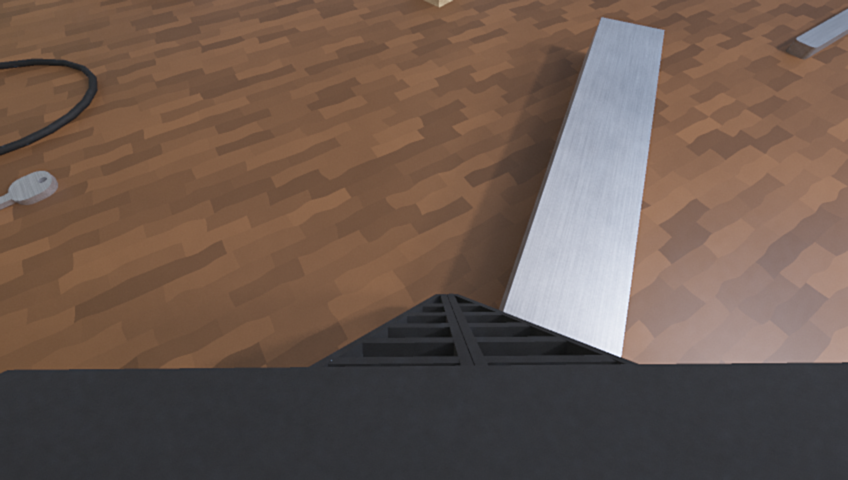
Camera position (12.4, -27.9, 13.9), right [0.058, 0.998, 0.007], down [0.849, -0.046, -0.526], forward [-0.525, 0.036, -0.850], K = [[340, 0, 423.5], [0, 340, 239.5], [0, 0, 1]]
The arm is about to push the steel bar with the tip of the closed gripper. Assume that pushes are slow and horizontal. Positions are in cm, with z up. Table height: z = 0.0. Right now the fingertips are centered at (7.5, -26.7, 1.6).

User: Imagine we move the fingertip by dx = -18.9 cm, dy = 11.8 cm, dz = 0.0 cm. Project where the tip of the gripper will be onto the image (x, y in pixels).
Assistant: (590, 33)

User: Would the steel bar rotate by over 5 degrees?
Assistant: No

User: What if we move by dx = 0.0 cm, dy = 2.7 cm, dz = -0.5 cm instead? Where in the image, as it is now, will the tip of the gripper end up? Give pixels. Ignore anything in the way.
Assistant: (512, 302)

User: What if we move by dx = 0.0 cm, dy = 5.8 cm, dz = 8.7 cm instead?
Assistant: (812, 94)

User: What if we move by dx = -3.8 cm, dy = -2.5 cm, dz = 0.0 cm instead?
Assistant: (382, 222)

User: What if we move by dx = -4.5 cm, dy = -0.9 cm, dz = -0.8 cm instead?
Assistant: (417, 219)
